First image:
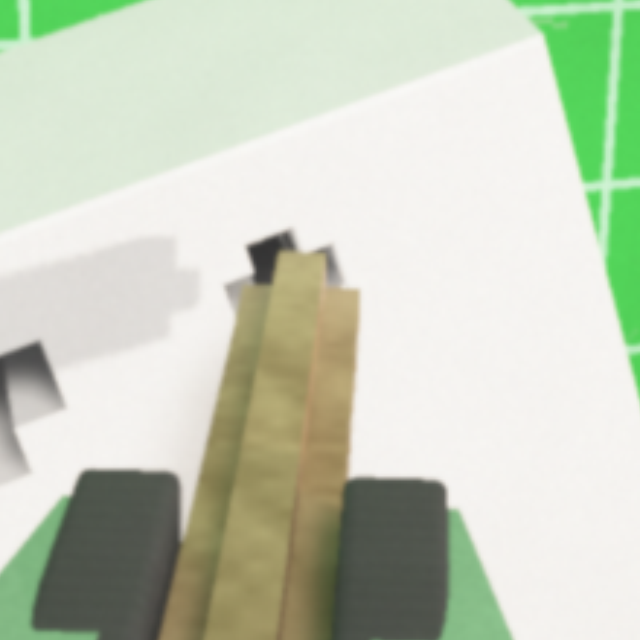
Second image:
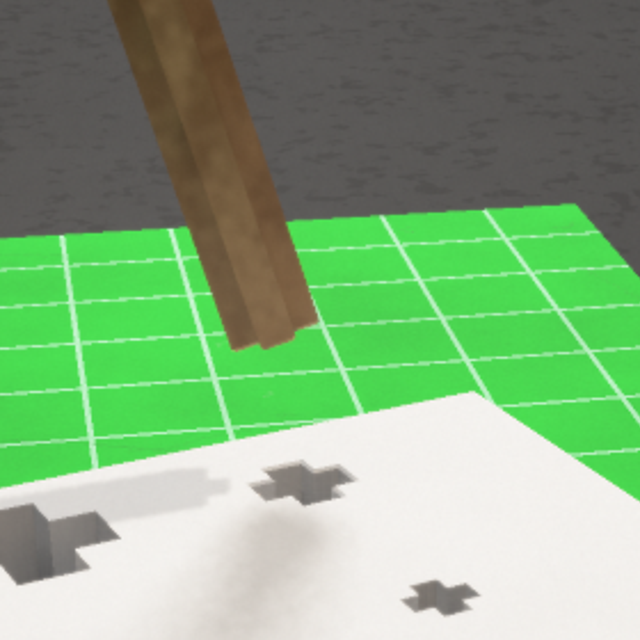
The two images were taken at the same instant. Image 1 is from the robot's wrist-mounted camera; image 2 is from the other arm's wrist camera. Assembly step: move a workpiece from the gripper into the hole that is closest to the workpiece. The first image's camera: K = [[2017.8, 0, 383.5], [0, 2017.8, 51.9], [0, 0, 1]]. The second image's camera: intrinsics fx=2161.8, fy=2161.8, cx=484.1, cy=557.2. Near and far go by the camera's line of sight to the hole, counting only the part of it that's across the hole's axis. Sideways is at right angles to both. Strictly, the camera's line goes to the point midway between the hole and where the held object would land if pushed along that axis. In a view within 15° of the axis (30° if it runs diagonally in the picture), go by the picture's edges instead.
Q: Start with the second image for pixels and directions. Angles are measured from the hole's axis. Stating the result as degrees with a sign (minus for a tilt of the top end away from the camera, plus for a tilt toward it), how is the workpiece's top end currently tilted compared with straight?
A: -4.0°
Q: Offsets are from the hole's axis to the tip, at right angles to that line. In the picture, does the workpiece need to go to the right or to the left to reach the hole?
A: It needs to go to the right.
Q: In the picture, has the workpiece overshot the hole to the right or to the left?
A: It has overshot to the left.
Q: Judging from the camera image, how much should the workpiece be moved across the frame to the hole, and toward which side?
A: 2.6 mm toward the right
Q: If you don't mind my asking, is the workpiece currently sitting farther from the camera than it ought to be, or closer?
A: farther
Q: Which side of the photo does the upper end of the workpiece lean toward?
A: The left.
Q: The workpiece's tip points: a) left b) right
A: b
